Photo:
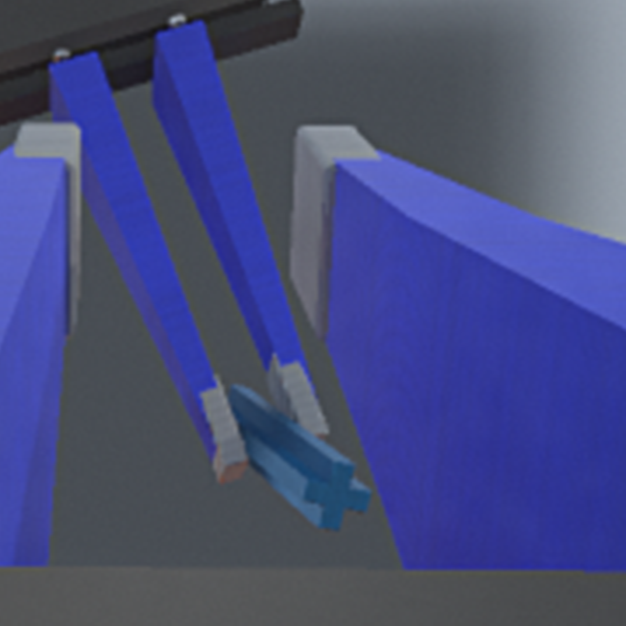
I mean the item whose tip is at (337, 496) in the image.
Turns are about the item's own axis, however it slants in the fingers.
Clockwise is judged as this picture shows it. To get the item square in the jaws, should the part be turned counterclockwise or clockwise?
counterclockwise
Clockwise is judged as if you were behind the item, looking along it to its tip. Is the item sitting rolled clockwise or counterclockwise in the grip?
counterclockwise
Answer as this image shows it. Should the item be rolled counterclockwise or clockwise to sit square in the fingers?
counterclockwise
